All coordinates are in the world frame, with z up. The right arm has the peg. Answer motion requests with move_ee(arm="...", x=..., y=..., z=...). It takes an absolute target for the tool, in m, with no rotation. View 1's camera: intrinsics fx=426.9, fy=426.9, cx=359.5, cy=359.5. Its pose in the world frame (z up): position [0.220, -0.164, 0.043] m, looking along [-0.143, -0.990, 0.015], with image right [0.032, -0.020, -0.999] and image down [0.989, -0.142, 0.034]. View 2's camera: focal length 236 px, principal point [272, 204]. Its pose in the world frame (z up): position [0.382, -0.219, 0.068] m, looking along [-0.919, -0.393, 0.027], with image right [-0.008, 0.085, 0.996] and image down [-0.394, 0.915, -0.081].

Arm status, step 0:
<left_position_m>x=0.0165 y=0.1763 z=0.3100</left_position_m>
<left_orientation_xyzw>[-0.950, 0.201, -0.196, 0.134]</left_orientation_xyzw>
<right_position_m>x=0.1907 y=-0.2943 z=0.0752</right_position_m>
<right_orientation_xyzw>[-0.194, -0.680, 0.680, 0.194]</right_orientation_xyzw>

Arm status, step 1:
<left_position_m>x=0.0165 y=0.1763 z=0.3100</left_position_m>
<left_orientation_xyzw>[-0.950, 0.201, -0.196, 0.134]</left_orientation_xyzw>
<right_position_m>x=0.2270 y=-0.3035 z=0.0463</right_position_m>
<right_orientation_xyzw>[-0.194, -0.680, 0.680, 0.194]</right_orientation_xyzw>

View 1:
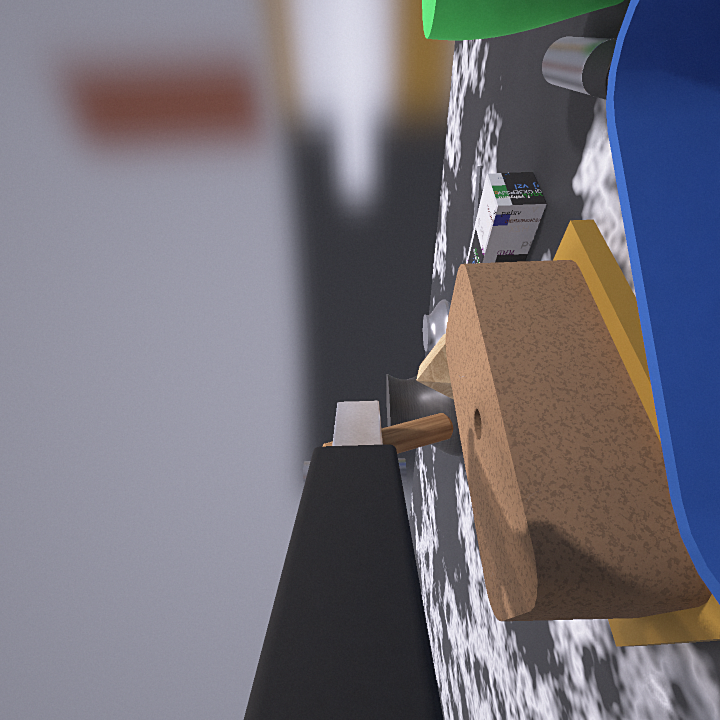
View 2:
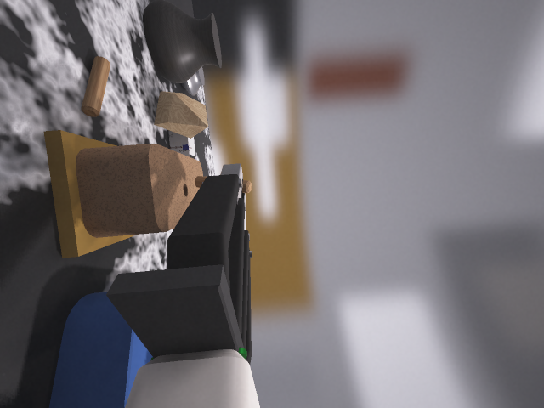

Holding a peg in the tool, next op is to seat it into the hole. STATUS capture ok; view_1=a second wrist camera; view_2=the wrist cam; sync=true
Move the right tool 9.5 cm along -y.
move_ee(arm="right", x=0.2270, y=-0.3985, z=0.0463)
